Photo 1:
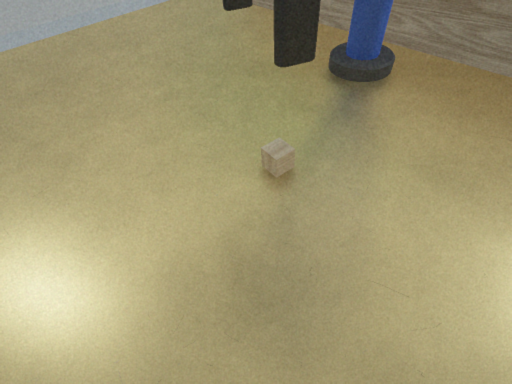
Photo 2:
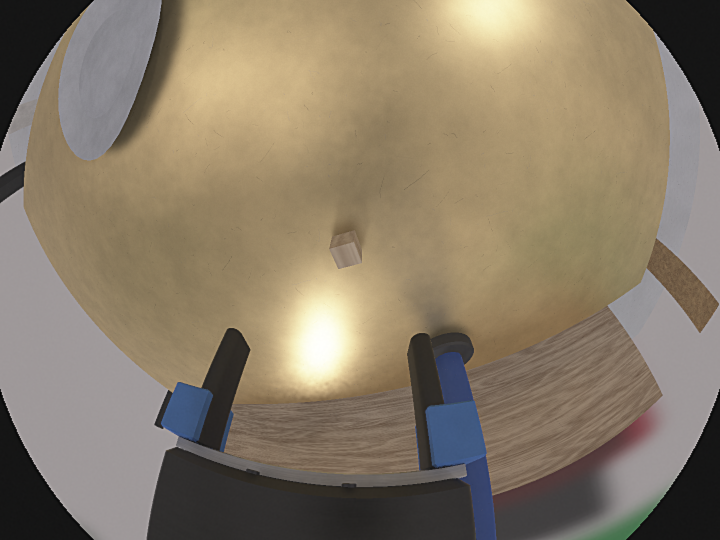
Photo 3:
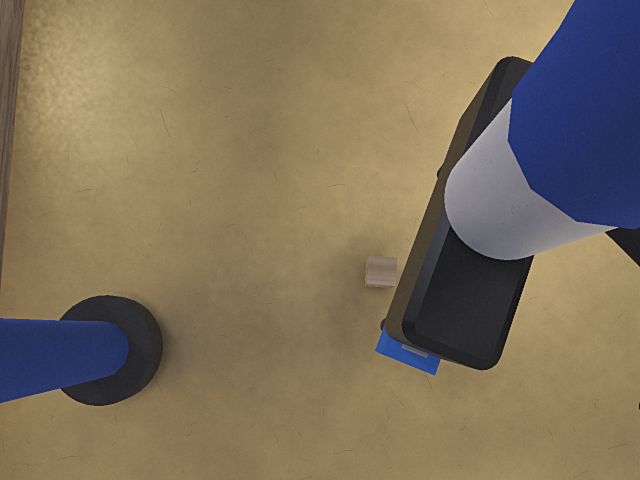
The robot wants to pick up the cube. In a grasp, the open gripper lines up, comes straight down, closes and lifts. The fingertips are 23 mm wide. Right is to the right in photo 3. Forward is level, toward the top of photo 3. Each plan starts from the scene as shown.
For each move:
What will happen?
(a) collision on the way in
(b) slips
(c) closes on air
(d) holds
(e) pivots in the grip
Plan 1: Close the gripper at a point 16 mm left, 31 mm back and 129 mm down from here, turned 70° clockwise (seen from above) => c
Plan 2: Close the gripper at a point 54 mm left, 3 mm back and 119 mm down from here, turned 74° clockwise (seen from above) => a
